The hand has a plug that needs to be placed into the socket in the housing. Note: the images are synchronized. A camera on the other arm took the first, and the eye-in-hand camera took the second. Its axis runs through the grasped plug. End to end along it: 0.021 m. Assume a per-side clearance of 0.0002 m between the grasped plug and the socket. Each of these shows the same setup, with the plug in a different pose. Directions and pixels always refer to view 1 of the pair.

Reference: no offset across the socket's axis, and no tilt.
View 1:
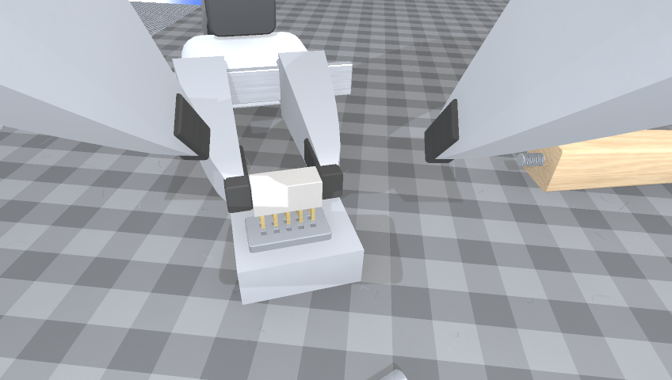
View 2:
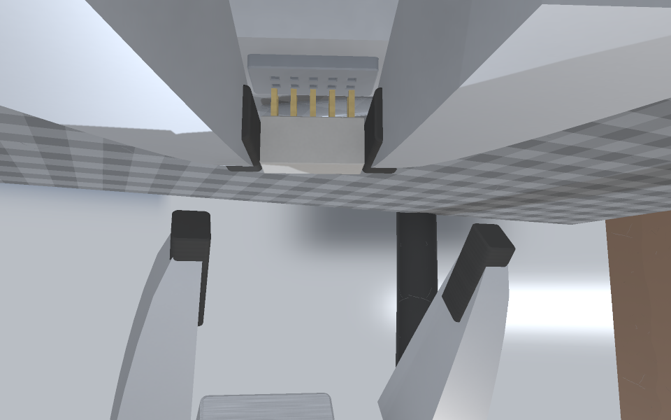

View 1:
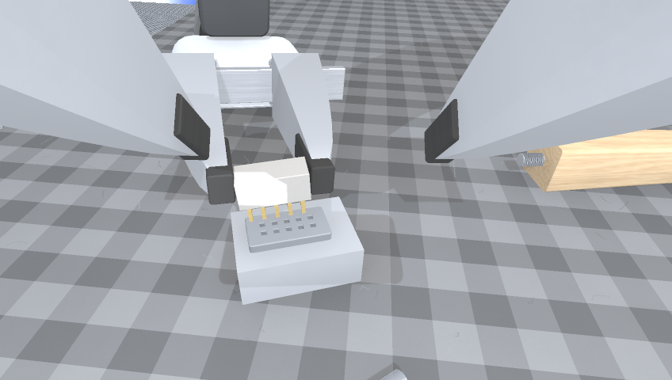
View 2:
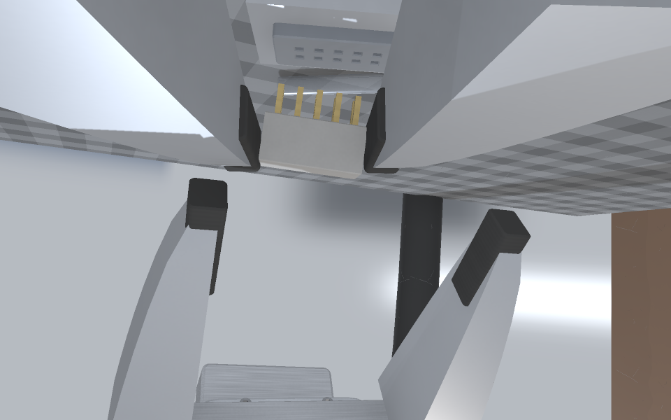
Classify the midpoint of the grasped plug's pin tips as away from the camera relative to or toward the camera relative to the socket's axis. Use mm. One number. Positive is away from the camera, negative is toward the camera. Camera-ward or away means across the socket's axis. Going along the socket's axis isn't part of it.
-2.6
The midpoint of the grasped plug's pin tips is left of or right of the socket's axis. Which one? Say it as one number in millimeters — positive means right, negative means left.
-3.9
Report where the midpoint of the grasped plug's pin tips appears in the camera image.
(277,211)
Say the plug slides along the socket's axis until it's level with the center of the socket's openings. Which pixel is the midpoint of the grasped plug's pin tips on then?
(278,229)
